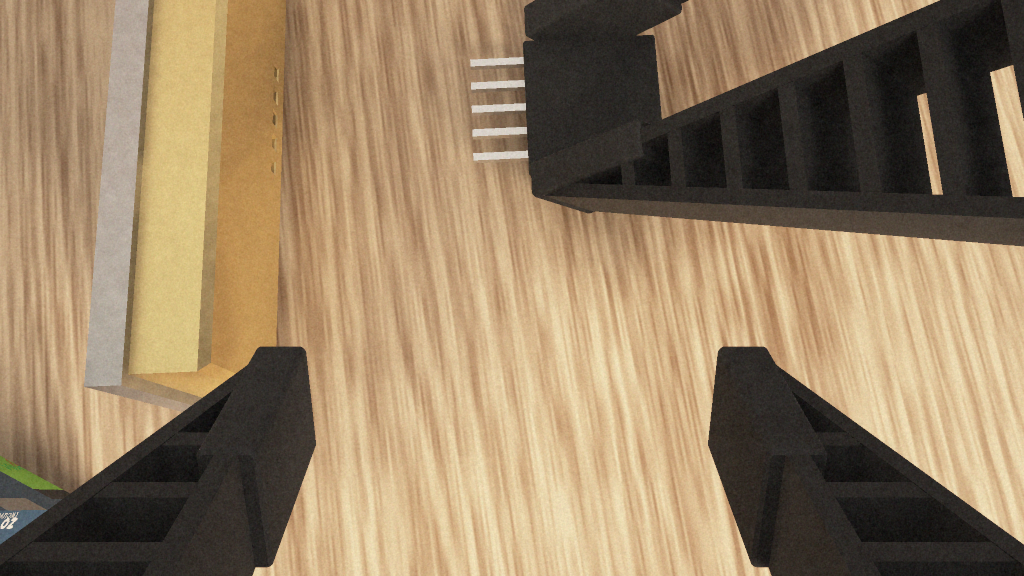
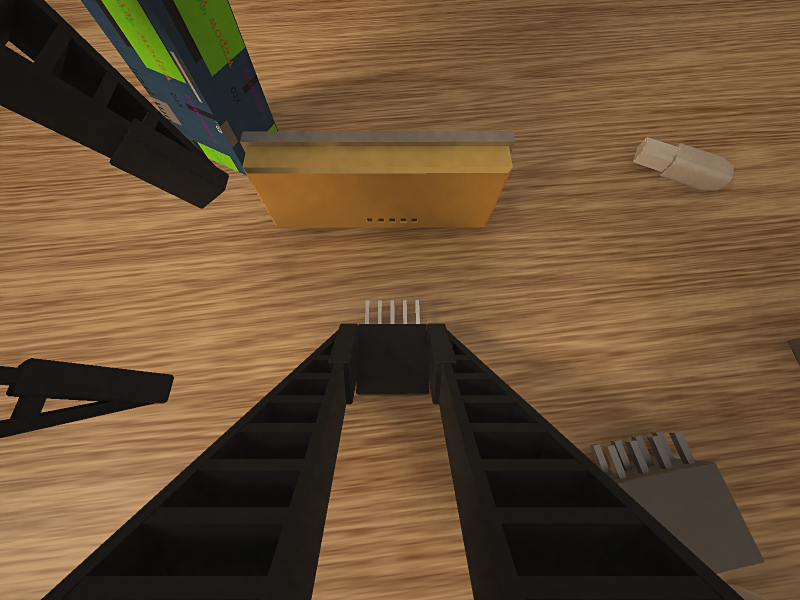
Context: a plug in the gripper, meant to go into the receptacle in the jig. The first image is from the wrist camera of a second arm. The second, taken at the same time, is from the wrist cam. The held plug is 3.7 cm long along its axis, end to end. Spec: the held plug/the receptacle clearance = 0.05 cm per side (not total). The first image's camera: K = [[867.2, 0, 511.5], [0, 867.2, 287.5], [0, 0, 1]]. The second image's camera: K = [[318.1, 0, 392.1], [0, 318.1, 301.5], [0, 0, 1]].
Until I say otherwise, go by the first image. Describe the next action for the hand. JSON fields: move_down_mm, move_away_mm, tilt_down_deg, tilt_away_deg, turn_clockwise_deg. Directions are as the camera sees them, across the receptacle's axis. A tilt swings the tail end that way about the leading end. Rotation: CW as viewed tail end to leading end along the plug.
{"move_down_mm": -0.2, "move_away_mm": -0.4, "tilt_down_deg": 0, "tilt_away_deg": 0, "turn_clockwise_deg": 0}
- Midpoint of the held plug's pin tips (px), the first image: (472, 110)
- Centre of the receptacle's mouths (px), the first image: (275, 118)
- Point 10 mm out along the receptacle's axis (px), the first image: (324, 116)
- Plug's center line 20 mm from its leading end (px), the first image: (571, 106)
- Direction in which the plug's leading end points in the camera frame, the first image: [-1.00, 0.04, 0.01]
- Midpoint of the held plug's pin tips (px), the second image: (392, 301)
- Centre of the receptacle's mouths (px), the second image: (392, 220)
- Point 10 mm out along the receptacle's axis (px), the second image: (392, 239)
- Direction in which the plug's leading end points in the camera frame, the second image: [-0.01, -0.93, 0.38]
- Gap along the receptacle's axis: 39.5 mm
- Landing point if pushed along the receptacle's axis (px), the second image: (392, 221)
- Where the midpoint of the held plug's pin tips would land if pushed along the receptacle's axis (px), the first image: (275, 119)
